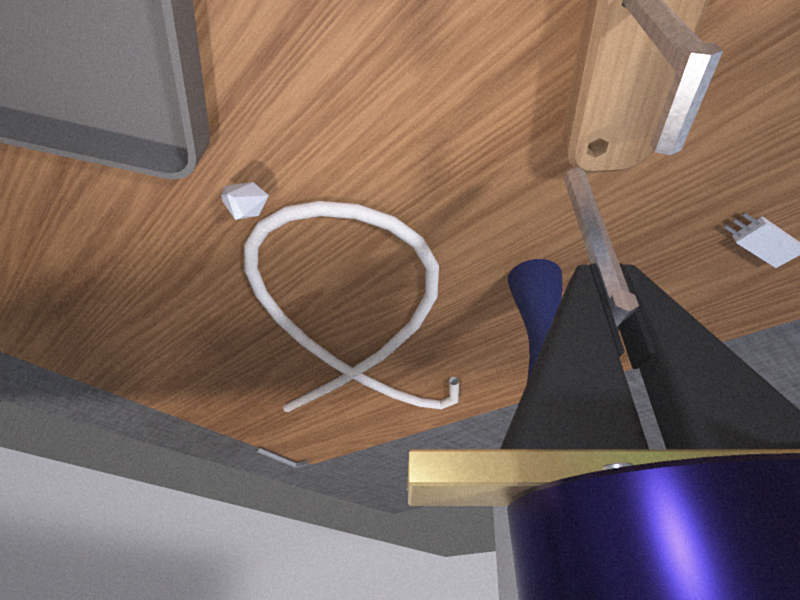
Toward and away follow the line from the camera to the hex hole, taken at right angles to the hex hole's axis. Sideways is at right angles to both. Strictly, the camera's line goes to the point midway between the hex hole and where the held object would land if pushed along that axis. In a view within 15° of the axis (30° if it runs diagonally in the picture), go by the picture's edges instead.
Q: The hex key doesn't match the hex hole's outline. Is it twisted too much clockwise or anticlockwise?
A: clockwise

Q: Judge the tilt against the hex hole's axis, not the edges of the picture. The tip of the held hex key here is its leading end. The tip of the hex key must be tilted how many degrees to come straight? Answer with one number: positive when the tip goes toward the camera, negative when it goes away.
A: -6°

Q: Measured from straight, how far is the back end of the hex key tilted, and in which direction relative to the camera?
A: 6°, away from the camera

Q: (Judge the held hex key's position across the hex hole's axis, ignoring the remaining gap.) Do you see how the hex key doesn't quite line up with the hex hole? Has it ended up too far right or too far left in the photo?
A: It's ended up too far left.

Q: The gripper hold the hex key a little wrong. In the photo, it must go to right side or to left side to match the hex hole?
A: Right side

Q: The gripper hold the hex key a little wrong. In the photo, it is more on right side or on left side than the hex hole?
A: Left side
